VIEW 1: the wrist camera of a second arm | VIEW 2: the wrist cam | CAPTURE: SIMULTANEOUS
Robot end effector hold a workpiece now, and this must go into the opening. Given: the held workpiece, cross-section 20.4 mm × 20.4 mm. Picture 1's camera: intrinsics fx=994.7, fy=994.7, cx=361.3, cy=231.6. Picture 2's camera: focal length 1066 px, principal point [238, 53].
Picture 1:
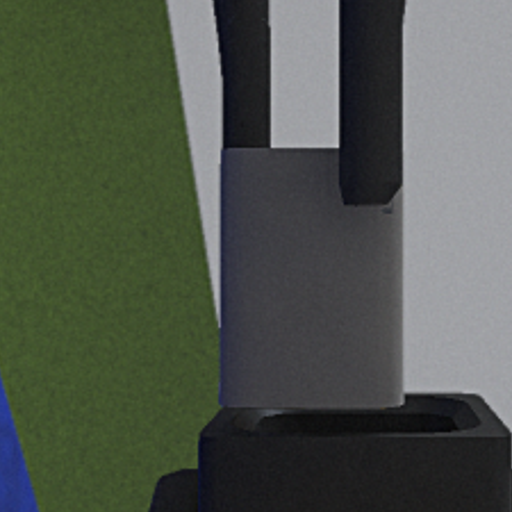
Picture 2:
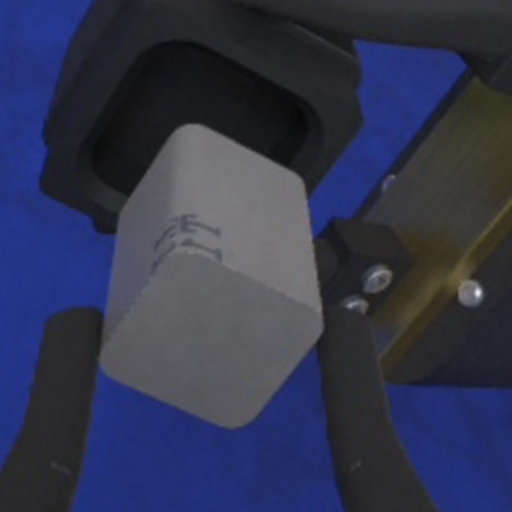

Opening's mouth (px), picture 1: [356, 412]
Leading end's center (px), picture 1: [314, 394]
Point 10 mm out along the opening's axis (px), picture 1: [356, 330]
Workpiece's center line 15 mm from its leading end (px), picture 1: [314, 266]
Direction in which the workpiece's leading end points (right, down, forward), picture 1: [0.00, 1.00, -0.02]
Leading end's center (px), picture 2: [211, 205]
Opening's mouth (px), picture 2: [198, 152]
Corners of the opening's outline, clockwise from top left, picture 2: [164, 39], [325, 124], [229, 254], [75, 179]
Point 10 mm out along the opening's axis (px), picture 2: [197, 192]
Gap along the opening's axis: 2.8 mm
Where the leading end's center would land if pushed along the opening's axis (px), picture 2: [211, 193]
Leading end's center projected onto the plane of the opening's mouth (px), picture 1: [314, 418]
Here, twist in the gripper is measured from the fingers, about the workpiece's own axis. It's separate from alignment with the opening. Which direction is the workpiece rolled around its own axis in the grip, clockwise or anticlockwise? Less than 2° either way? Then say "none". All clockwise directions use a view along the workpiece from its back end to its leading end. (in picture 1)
Clockwise
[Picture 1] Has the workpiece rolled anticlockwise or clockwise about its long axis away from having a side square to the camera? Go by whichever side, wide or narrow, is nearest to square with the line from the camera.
Clockwise
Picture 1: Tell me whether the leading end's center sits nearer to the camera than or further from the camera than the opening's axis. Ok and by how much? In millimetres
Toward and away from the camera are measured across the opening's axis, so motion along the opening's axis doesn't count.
Nearer, 4.8 mm
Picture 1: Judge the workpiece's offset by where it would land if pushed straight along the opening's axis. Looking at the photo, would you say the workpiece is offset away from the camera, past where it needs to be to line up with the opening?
No
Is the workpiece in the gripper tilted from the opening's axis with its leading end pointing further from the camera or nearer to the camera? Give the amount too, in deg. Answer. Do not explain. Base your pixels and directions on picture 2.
0°
